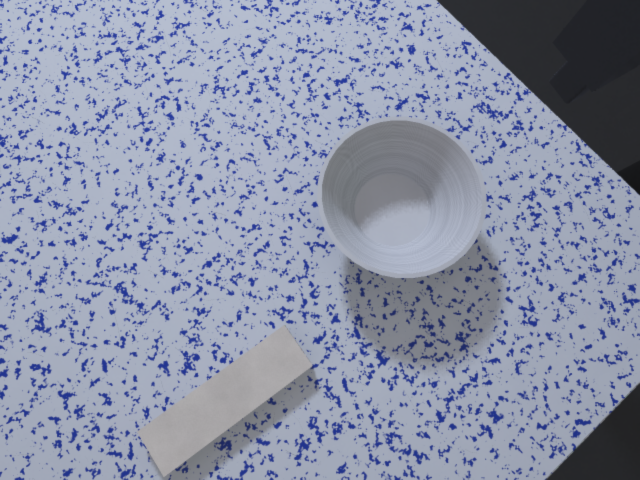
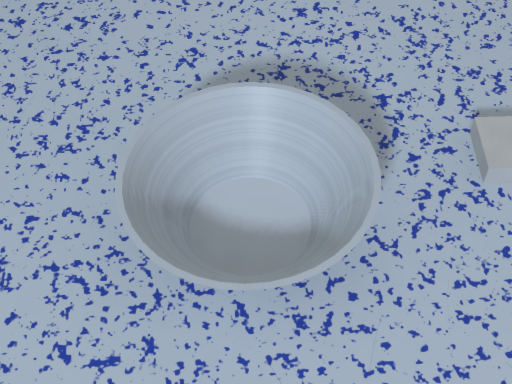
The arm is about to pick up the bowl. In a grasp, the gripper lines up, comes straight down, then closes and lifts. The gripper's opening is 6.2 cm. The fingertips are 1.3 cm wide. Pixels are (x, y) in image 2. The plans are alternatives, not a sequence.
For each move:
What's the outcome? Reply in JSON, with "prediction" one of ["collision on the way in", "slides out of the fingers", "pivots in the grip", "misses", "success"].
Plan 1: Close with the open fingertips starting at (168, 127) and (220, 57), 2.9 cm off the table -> {"prediction": "collision on the way in"}
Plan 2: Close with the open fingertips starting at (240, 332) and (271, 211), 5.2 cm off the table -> {"prediction": "misses"}
